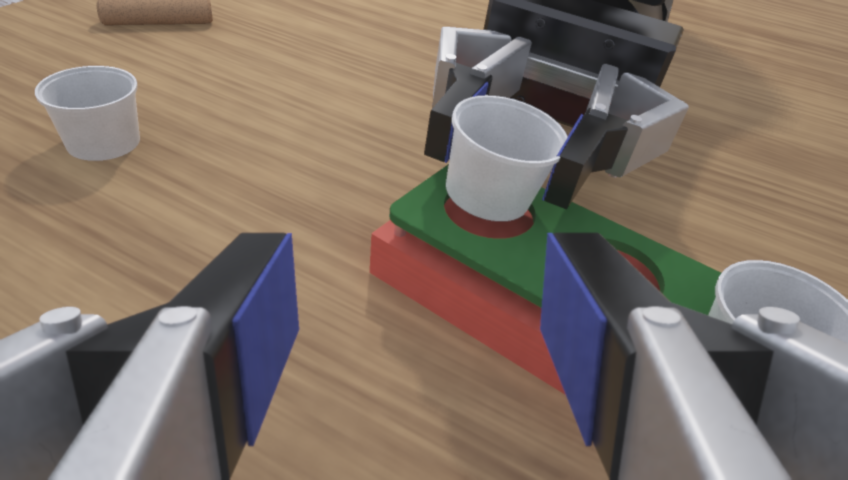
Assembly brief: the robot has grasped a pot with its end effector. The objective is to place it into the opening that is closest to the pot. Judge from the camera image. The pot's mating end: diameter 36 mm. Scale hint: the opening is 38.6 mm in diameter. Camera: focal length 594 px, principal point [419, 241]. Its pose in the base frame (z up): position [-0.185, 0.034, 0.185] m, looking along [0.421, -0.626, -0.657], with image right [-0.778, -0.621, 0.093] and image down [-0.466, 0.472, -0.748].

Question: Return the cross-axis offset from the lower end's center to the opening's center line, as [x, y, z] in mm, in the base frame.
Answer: [-4.6, 4.1, 0.0]

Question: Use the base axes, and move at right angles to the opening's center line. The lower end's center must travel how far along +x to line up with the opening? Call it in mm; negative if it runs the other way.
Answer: -4.6

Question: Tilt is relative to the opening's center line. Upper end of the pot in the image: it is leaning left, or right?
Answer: right

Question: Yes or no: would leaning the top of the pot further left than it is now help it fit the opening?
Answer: yes

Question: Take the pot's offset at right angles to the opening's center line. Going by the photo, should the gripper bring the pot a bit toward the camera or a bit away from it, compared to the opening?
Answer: A bit toward the camera, 5.7 mm.

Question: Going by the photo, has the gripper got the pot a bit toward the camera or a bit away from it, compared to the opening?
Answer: A bit away from the camera, 5.7 mm.

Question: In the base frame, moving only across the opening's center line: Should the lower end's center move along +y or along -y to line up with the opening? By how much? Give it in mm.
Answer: +y, 4.1 mm

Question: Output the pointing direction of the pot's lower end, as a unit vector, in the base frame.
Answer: [0.10, 0.05, -0.99]

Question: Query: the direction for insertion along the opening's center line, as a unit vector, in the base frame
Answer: [0.00, 0.00, -1.00]
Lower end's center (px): [487, 192]
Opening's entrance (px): [489, 208]
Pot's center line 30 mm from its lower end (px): [509, 132]
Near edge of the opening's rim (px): [483, 236]
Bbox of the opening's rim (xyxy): [444, 181, 535, 238]
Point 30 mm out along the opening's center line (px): [503, 146]
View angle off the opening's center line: 53.3°
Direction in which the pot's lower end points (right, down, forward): [-0.20, 0.72, 0.66]
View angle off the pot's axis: 55.1°
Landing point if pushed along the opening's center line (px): [486, 199]
